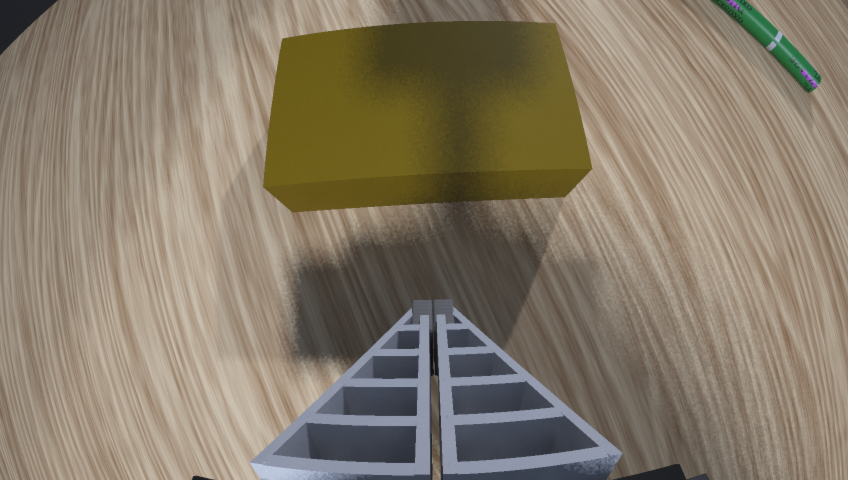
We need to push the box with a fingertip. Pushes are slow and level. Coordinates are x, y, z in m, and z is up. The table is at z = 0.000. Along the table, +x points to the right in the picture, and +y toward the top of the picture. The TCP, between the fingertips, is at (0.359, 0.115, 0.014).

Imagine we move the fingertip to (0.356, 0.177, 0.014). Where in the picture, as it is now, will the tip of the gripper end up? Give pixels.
(423, 140)

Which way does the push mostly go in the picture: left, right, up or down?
up

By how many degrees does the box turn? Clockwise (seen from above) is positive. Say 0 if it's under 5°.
0
